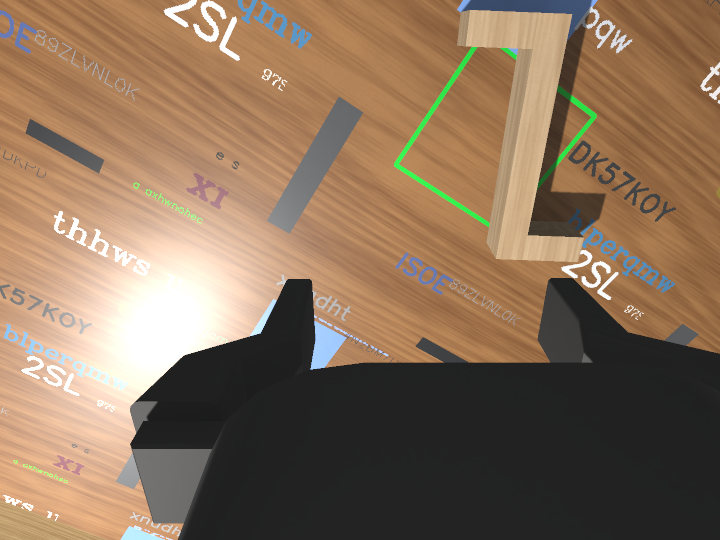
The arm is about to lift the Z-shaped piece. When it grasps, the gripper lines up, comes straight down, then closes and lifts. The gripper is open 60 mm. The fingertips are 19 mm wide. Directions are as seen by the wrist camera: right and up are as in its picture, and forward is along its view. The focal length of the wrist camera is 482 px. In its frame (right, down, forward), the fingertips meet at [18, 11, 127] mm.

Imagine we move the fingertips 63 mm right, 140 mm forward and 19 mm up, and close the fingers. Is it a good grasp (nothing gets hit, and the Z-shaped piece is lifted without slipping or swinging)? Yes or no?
No

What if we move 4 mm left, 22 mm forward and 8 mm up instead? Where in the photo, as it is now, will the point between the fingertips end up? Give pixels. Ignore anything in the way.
[403, 277]

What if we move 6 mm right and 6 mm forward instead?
[447, 309]

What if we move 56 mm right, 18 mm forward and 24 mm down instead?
[605, 386]

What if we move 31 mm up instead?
[427, 194]

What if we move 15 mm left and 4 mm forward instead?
[369, 310]

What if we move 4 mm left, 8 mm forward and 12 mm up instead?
[408, 265]

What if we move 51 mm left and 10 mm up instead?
[235, 274]

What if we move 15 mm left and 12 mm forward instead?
[370, 307]
